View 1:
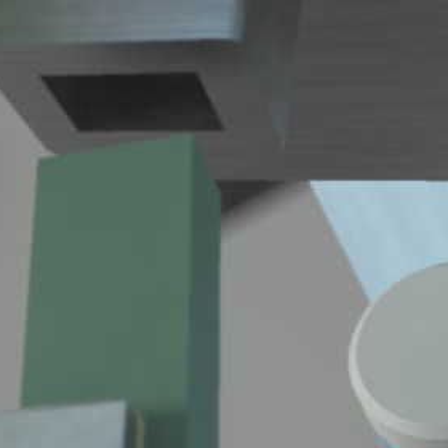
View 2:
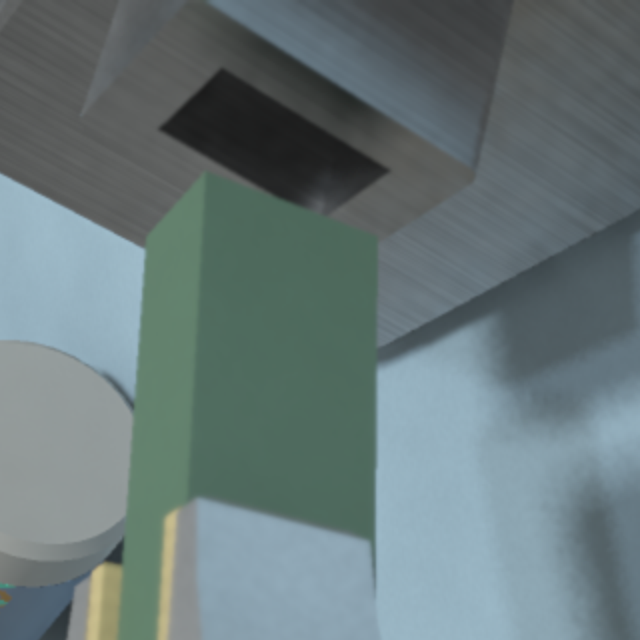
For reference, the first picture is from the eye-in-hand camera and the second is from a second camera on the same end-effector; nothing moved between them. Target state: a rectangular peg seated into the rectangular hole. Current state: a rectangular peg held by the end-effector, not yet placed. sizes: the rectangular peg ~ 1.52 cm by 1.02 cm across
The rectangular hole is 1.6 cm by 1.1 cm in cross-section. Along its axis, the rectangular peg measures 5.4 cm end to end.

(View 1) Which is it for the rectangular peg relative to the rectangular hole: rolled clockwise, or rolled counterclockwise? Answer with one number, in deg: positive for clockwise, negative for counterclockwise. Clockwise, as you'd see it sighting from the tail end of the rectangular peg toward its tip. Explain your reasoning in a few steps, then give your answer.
Across its tip, its midline runs from (58, 188) to (206, 164)
Matched to the rectangular hole, that would run from (57, 187) to (207, 165)
So it's rolled about 2° counterclockwise
Final answer: -2

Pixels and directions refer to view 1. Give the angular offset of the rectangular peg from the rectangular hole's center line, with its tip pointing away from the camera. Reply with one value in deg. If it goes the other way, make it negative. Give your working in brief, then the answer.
If it were straight, the rectangular peg would be seen about 65° from end-on
It's seen about 56° from end-on
Its tail end leans 65 - 56 = 9° towards the camera, so its tip points away from the camera
Final answer: 9

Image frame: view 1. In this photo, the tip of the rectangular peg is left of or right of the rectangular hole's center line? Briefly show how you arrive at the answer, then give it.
Tip at (131, 176), rectangular hole at (133, 103)
Gap along the axis ≈ 7.8 mm
Pushed straight in, it lands at (142, 103)
Its miss has a component of 8.8 px right
Scale that way ≈ 10.2 px/mm
Offset = 8.8 / 10.2 = 0.9 mm
Final answer: Right

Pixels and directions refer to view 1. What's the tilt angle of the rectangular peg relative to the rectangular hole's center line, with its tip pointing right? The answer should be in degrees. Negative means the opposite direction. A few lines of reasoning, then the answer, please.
Tip at (131, 176)
20 mm back along its center line: (124, 363)
If it were straight, that would be at (100, 373)
The difference has a component of 21.4 px right
At about 10.87 px/mm, that's 21.4 / 10.87 = 2.0 mm
Its tail end leans asin(2.0 / 20) = 6° that way, so its tip points left
Final answer: -6

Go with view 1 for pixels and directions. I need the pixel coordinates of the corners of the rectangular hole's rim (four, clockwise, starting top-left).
(37, 75), (196, 71), (225, 130), (78, 131)

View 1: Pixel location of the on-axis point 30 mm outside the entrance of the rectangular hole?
(87, 395)

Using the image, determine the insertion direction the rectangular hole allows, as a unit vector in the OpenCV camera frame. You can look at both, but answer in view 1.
[0.13, -0.97, 0.20]

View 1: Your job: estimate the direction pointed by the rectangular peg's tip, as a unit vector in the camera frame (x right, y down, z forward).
[0.01, -0.94, 0.35]

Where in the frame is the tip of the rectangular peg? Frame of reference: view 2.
(261, 236)

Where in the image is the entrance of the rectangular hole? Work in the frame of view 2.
(273, 149)

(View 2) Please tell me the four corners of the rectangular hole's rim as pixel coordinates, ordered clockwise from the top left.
(157, 129), (221, 67), (391, 170), (318, 221)

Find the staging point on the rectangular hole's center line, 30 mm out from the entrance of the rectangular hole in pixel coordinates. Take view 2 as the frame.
(181, 484)

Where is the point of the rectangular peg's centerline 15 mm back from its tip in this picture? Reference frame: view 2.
(255, 406)

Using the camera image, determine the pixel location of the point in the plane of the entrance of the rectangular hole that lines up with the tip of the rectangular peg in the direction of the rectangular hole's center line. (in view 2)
(283, 155)
